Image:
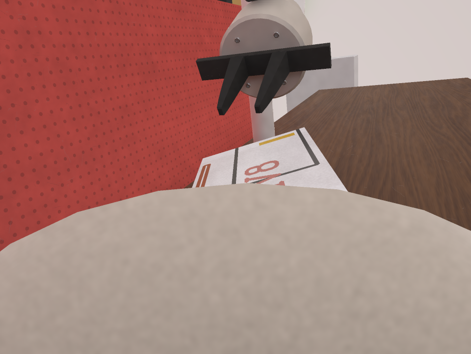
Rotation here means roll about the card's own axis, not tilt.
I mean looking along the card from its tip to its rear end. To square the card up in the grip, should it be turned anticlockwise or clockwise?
anticlockwise
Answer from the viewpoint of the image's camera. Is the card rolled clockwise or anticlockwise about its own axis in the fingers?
anticlockwise
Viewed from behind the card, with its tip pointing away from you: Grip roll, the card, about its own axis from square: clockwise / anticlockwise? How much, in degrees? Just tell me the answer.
anticlockwise, 17 deg
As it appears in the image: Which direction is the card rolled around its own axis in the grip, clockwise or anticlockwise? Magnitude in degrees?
anticlockwise, 17 deg
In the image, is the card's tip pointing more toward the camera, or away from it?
away
